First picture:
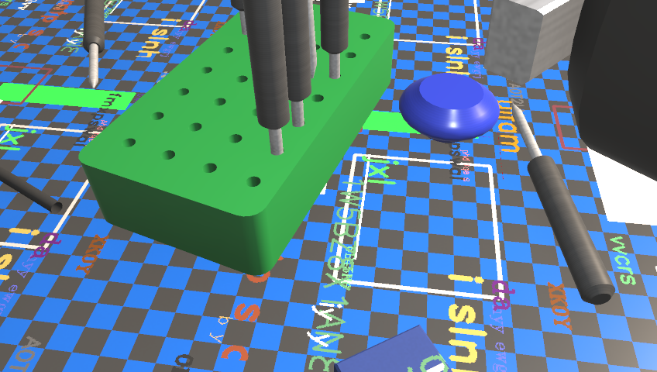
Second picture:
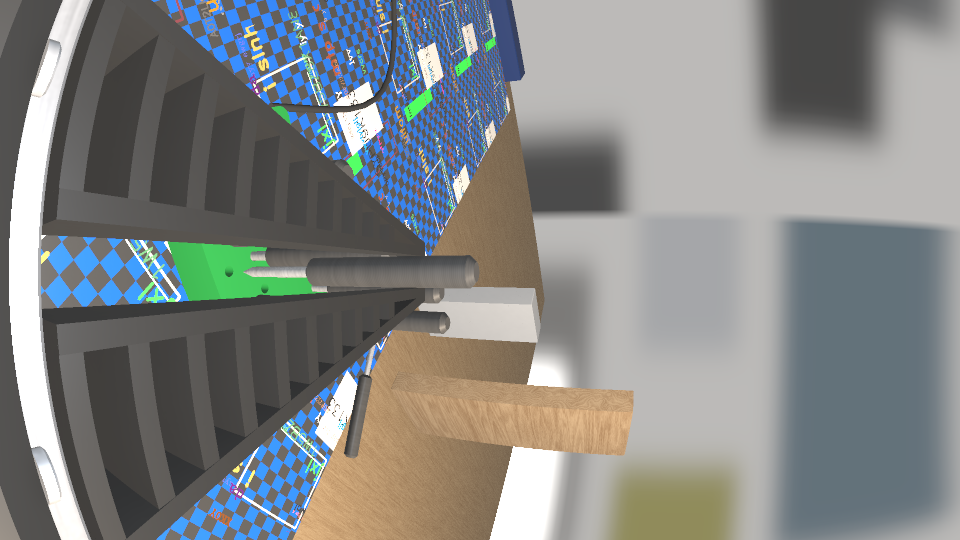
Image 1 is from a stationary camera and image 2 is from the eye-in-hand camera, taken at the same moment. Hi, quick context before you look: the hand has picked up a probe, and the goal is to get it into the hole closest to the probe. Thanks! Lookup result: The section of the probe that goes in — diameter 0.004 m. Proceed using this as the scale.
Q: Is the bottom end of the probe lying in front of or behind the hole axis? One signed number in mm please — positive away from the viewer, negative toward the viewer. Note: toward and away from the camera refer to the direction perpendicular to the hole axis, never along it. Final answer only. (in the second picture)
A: 2.6
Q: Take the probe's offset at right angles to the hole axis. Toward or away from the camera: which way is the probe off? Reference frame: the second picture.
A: Away from the camera
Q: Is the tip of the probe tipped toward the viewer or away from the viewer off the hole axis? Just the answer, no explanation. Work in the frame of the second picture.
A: toward
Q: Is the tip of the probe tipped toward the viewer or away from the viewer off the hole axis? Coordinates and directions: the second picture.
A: toward
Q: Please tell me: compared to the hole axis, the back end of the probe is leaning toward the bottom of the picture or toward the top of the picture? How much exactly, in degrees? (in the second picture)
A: up, 1°
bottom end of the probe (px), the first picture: x=312, y=78
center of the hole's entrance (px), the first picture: x=317, y=98
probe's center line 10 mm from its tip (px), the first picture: x=310, y=52
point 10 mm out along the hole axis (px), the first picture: x=316, y=74
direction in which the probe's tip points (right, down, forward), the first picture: [0.05, 0.73, 0.68]
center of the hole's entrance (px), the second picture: x=229, y=271
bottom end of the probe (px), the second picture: x=244, y=271
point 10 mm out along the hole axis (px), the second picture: x=243, y=271
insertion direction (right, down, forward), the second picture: [-0.95, -0.01, 0.32]
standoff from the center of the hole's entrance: 7.1 mm
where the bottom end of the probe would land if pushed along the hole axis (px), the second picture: x=233, y=271
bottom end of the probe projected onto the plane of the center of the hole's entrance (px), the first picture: x=313, y=94
